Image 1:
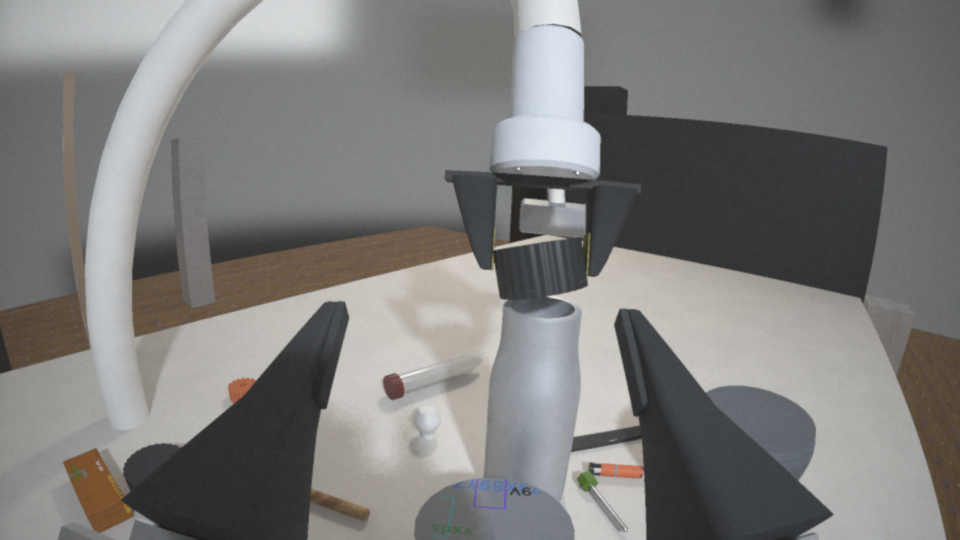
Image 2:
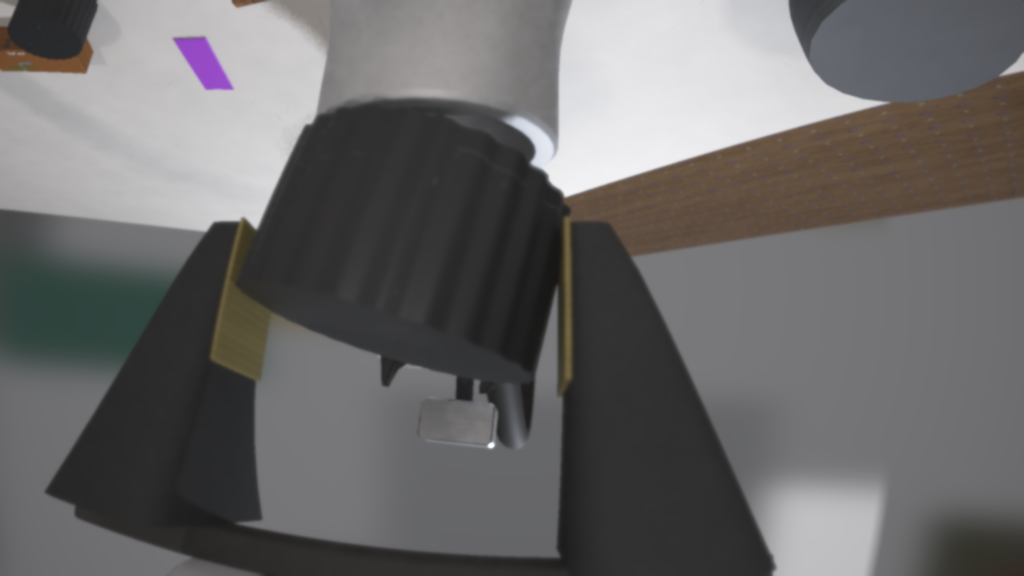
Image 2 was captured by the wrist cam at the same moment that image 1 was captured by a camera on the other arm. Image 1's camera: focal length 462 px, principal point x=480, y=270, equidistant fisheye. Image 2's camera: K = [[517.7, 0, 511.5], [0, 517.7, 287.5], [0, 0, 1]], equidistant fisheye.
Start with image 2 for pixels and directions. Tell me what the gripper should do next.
Swing the held cap's rear end 14° right and 9° to the far side, pivoting on its leading end. Shift the held cap 0.001 m to the far side. Then push it straight on.
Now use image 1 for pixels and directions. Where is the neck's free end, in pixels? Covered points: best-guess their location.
x=542, y=306
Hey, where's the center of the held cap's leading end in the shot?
x=543, y=291
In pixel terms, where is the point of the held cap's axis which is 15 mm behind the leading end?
x=540, y=266
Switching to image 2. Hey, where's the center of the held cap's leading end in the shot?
x=430, y=193
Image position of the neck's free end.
x=435, y=150
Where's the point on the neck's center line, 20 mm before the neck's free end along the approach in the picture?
x=427, y=249
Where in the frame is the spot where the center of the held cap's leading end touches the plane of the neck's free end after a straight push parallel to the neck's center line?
x=434, y=147
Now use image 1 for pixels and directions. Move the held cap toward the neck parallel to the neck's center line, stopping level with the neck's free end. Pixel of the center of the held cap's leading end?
x=542, y=305
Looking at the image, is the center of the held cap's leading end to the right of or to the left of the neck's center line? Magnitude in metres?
0.000 m
